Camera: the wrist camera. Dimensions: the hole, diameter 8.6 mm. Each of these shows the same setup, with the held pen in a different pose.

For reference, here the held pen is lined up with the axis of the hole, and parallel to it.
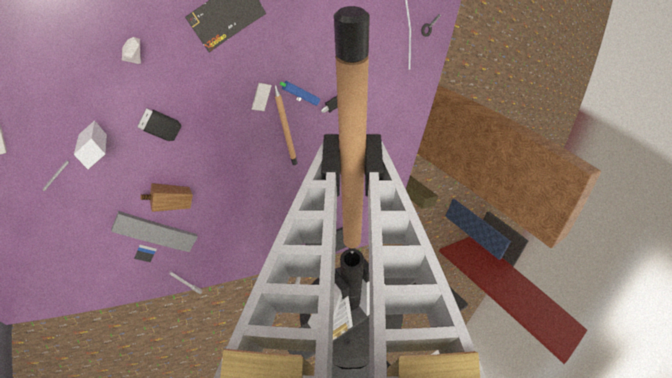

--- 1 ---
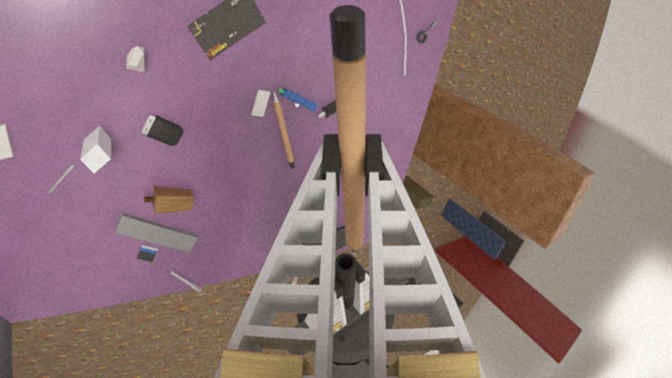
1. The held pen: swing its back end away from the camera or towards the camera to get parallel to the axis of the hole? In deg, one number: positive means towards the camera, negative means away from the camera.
1
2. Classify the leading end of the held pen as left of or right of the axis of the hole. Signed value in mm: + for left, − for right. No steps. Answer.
-4.8
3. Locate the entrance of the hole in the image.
(345,262)
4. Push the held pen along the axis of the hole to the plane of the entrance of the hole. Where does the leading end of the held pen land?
(353,272)
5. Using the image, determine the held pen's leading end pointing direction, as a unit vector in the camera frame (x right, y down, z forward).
[0.05, 0.57, 0.82]
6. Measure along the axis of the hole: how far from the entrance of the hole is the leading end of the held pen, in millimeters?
25.1 mm

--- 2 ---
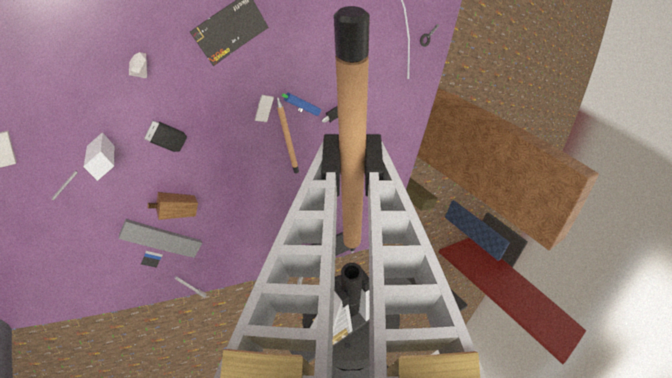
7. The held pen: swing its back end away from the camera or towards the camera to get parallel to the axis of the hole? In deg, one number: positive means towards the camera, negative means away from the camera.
0
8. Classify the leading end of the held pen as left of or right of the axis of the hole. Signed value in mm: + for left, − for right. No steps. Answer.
-0.1
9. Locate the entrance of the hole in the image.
(351,272)
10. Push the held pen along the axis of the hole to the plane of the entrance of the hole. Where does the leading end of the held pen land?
(351,272)
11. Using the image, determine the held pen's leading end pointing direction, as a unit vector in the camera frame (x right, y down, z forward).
[0.03, 0.56, 0.83]
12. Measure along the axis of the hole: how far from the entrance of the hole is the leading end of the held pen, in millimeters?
27.0 mm

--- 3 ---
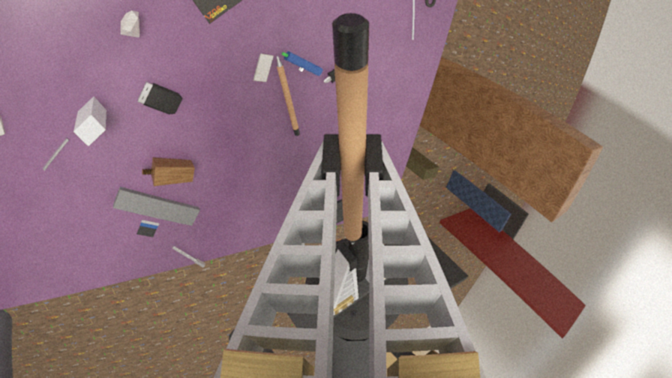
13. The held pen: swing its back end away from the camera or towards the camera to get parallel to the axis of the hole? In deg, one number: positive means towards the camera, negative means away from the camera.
1
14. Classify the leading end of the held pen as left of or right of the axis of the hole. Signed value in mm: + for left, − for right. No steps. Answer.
3.7
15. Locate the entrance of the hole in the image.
(360,230)
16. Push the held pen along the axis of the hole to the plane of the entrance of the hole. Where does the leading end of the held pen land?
(352,243)
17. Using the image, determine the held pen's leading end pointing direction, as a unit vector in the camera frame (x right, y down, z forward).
[0.04, 0.51, 0.86]
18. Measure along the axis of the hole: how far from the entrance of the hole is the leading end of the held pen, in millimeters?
0.4 mm

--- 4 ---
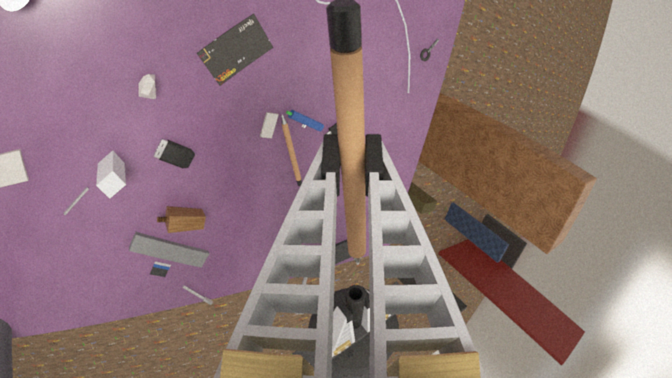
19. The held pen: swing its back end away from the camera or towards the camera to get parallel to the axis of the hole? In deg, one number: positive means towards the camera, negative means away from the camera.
5
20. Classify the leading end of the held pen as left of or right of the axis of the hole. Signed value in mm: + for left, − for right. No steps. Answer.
-0.4
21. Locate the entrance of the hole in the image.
(355,293)
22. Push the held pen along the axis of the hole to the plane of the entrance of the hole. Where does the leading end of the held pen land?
(356,296)
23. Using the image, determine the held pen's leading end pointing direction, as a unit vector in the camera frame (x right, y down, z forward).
[0.07, 0.64, 0.77]
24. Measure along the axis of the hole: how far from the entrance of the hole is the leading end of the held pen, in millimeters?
52.9 mm

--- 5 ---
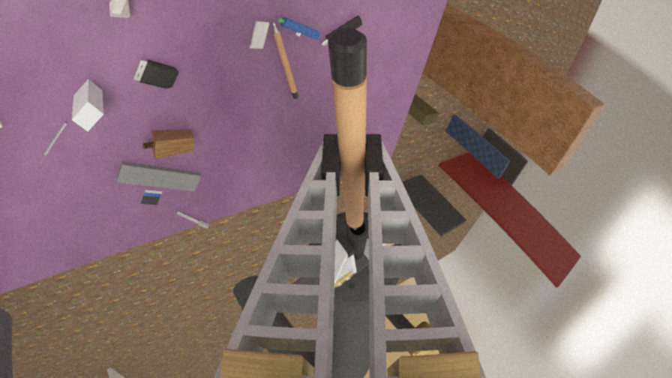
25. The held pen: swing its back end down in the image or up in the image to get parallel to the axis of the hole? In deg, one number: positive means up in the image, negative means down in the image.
-5
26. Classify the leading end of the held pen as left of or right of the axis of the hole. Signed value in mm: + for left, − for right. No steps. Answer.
1.7
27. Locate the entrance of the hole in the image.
(357,227)
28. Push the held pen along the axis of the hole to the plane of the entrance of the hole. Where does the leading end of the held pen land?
(354,233)
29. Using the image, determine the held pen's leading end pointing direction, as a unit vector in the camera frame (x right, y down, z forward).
[0.06, 0.40, 0.91]
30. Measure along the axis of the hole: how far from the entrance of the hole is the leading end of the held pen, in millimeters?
Hard to tell from nearly end-on: probably 0 to 15 mm. A look from the side would help.

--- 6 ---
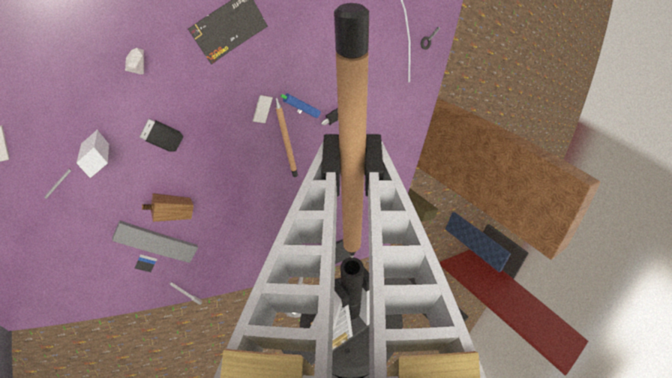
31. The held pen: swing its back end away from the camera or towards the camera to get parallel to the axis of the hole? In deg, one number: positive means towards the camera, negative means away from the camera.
0
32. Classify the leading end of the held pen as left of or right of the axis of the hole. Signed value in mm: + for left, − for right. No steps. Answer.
0.1
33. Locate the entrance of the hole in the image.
(352,267)
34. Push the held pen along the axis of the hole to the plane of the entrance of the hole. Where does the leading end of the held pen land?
(351,267)
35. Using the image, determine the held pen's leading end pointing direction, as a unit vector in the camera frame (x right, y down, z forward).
[0.03, 0.59, 0.80]
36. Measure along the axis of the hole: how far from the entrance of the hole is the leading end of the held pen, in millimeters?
12.7 mm
